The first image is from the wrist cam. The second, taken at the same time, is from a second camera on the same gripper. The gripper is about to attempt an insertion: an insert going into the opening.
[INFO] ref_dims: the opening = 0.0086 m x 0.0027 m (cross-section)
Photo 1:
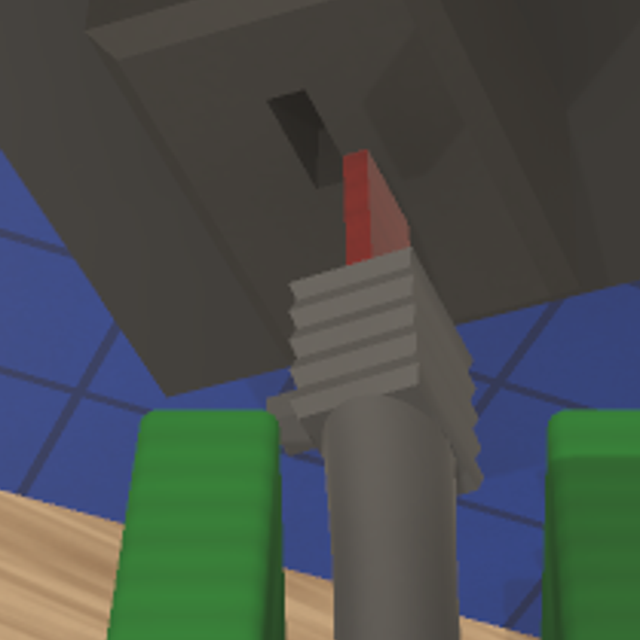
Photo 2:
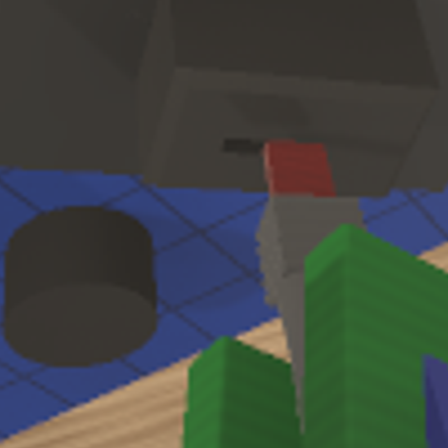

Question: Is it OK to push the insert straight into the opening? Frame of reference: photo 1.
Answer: No. Swing the insert's tail end 2.7 degrees left, pivoting on its tip. Shift the insert 4 mm left and 2 mm toward the camera. Then guide it straight in.

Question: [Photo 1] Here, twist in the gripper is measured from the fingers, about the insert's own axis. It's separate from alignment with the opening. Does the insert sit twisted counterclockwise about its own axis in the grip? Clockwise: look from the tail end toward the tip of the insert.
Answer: Yes
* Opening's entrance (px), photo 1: [310, 140]
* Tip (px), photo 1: [376, 189]
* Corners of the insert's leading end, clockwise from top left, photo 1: [342, 153], [366, 146], [408, 223], [385, 230]
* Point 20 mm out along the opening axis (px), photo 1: [298, 385]
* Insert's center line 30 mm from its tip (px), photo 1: [395, 585]
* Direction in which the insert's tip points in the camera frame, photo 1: [-0.05, -0.58, 0.81]
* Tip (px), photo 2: [293, 146]
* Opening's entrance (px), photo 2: [256, 147]
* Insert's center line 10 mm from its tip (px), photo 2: [305, 209]
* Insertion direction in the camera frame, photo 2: [-0.17, -0.69, 0.71]
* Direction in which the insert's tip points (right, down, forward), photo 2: [-0.19, -0.65, 0.73]
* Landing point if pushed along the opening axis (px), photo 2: [290, 132]
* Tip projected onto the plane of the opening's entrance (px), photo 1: [376, 165]
